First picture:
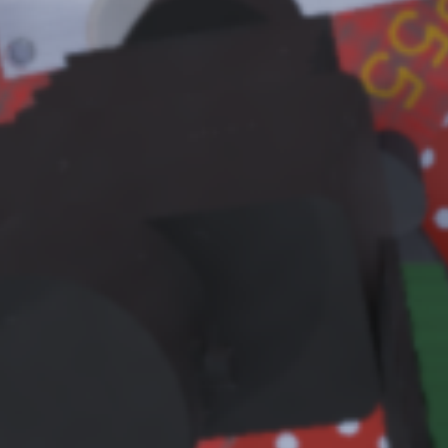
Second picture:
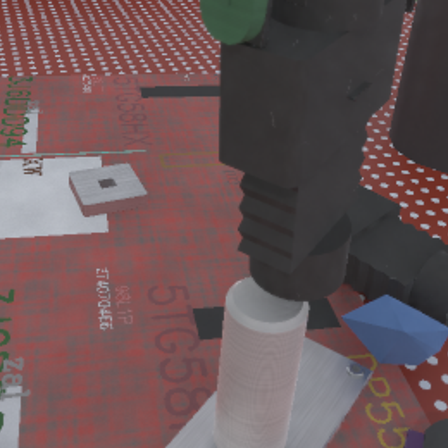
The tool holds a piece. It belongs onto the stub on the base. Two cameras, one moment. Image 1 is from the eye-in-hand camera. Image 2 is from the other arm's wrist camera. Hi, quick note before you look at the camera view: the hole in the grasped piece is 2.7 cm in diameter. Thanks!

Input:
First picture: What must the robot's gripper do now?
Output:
Tilt the piece's rear end 4 degrees right, pivoting on its leading end. Shift the piece 11.7 mm left and 4.4 mm farther from the camera. Then guide it straight on.
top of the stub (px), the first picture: (155, 36)
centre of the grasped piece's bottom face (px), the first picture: (225, 46)
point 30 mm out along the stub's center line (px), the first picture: (124, 107)
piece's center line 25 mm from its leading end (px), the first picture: (195, 107)
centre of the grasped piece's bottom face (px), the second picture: (296, 267)
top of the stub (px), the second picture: (267, 297)
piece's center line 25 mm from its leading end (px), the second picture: (303, 202)
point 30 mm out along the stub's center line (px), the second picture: (279, 214)
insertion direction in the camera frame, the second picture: [-0.06, 0.87, 0.49]
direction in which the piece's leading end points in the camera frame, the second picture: [-0.01, 0.84, 0.54]
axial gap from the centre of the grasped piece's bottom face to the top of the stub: 4.9 mm
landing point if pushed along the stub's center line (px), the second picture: (294, 280)
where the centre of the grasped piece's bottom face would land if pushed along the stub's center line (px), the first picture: (228, 36)
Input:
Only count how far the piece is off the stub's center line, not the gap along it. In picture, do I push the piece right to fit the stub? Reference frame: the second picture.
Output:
No
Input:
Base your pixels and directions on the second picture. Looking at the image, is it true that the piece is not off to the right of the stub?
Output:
No
